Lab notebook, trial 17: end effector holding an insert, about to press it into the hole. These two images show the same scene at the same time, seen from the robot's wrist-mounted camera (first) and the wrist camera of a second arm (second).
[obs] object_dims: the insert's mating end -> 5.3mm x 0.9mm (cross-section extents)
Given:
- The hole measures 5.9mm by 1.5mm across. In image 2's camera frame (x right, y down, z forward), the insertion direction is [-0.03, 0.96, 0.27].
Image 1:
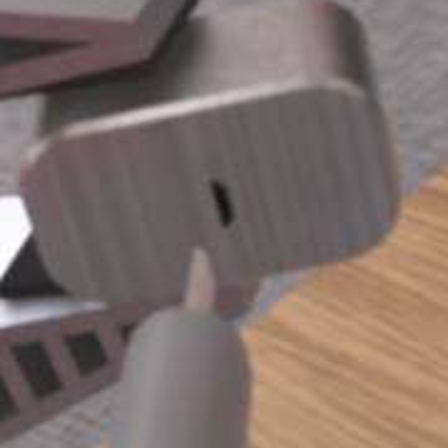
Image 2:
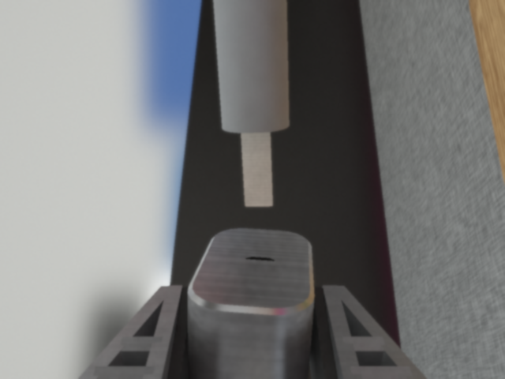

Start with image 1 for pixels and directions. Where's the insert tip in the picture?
(206,270)
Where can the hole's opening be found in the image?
(223,203)
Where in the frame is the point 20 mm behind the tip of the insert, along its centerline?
(185,400)
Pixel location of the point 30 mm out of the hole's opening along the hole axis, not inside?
(229,398)
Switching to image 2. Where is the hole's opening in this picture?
(260,258)
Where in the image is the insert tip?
(259,205)
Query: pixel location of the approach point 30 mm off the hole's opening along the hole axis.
(266,108)
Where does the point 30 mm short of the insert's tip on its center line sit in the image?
(251,40)
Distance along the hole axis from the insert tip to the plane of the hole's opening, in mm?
12 mm
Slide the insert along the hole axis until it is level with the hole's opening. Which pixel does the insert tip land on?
(256,262)
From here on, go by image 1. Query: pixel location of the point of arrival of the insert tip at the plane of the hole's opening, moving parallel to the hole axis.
(205,202)
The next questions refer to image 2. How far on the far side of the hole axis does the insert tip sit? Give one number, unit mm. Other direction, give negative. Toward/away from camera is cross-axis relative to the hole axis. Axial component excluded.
-2
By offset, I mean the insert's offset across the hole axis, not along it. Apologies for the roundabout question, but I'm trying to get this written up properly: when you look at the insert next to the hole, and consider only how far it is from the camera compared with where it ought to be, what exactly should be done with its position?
Move it farther from the camera
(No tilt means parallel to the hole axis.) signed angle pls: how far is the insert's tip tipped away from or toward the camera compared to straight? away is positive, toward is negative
+4°
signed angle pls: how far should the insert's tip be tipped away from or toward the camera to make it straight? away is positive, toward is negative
-4°
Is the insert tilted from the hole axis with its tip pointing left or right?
Right
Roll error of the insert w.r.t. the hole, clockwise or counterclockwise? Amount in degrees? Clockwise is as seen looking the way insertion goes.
0°
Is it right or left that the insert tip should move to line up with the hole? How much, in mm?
Right, 1 mm
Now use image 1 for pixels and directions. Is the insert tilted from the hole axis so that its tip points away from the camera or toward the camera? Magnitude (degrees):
Away, 3°
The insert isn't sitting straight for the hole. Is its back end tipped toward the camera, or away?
Toward
